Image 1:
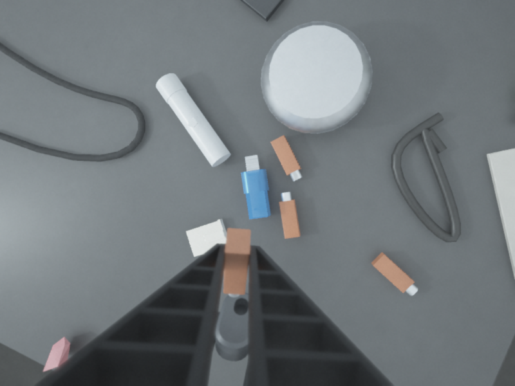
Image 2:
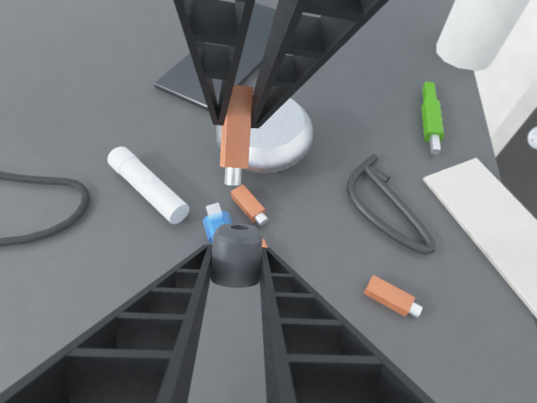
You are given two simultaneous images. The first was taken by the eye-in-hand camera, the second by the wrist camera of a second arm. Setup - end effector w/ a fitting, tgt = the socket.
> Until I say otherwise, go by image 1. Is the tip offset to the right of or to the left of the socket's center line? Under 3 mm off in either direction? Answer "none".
left
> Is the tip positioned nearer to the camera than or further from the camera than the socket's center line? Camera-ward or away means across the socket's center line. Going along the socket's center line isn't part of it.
nearer
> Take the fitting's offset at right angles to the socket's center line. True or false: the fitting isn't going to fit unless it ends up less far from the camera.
False
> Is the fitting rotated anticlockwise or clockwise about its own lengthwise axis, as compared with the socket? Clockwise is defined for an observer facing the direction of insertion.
anticlockwise
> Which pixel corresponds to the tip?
(234, 289)
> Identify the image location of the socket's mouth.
(241, 306)
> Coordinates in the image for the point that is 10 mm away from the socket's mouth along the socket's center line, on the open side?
(242, 295)
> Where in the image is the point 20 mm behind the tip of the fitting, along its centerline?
(236, 262)
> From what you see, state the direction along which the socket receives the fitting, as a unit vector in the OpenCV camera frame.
[-0.09, 0.72, 0.69]
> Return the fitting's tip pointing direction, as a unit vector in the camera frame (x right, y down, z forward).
[-0.09, 0.72, 0.69]
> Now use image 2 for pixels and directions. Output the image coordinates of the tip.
(232, 184)
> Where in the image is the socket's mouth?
(239, 227)
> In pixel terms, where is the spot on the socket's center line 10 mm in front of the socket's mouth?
(241, 200)
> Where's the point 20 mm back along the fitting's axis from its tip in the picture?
(235, 128)
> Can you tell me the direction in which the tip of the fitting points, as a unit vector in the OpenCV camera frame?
[-0.07, 0.99, 0.11]
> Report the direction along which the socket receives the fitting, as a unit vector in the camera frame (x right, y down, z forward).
[-0.07, 0.99, 0.12]
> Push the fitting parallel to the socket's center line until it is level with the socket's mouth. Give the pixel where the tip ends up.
(230, 227)
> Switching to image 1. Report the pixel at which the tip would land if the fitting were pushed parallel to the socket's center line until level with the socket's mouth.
(233, 307)
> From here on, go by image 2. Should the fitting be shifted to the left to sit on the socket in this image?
No
